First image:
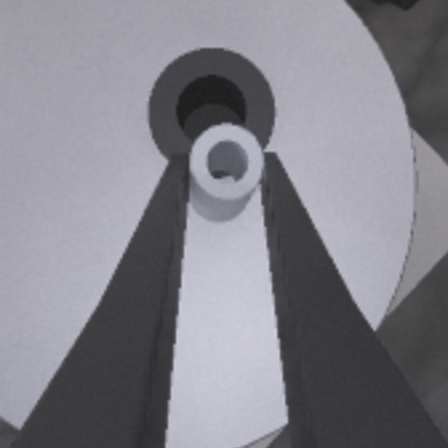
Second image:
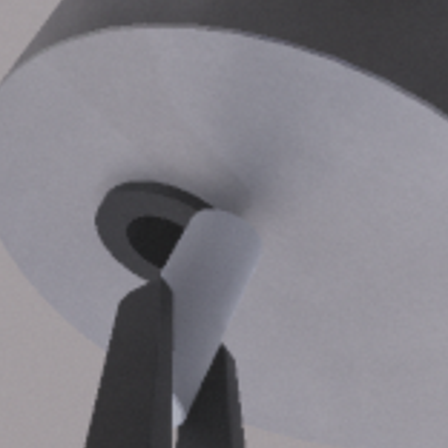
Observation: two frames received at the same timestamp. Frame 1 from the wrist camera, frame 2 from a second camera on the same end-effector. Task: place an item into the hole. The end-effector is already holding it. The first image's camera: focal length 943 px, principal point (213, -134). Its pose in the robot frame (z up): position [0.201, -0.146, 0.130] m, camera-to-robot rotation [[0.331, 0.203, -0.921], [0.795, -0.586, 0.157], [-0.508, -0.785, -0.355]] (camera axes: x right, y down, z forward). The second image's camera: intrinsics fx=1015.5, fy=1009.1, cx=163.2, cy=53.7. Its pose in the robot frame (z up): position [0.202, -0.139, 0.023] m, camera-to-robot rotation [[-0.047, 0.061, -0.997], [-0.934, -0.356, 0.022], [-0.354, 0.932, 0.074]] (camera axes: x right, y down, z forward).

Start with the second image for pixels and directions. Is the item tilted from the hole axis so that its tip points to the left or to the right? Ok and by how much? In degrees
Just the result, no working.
3° right

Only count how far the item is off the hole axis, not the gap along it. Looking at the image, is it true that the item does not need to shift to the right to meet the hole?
Yes

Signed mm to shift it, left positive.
6.0 mm

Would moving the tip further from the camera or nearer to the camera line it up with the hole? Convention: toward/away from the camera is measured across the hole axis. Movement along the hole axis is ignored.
further

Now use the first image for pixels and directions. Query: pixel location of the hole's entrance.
(211, 110)

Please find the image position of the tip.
(218, 189)

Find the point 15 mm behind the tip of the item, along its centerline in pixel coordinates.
(224, 171)

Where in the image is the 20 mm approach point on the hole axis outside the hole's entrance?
(209, 78)

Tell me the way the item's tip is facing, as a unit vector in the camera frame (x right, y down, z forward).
[-0.04, 0.45, 0.89]

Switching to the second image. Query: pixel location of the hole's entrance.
(165, 245)

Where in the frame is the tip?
(226, 237)

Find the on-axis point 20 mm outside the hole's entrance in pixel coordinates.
(97, 385)

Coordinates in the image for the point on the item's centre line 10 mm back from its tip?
(191, 305)

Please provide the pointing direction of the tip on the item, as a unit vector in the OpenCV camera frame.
[0.41, -0.60, 0.69]

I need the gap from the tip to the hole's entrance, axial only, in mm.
1.9

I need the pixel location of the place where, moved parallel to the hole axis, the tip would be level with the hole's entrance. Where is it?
(231, 224)

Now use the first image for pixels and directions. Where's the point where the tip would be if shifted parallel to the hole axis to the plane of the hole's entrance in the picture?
(218, 190)

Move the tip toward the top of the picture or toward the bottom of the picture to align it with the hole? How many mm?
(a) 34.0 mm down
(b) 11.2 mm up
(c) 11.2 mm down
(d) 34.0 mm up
b

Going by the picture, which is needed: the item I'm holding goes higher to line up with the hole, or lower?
higher
